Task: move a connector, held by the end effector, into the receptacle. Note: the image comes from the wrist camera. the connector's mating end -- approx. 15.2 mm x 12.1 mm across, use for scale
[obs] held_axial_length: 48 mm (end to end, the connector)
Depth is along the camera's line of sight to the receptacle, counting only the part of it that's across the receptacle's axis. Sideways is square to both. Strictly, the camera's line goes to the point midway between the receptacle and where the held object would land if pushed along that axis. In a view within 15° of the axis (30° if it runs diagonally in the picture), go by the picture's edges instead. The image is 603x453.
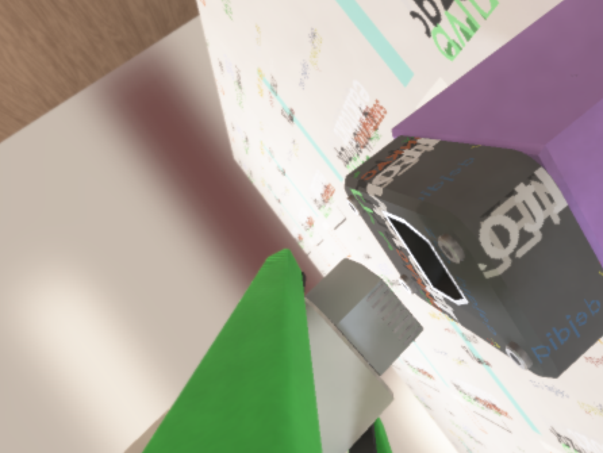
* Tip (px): (387, 296)
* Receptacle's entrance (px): (427, 260)
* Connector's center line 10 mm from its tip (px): (343, 342)
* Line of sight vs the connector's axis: 81°
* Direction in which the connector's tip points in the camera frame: [0.71, -0.66, 0.26]
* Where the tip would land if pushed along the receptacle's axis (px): (427, 263)
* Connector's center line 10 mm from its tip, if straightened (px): (338, 336)

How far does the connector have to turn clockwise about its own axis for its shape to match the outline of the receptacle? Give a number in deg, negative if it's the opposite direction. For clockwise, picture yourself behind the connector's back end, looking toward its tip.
4

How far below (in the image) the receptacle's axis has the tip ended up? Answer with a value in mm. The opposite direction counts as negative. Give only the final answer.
0.4

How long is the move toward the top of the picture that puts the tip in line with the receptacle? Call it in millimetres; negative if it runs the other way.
0.4
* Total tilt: 6°
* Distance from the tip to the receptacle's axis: 1.3 mm
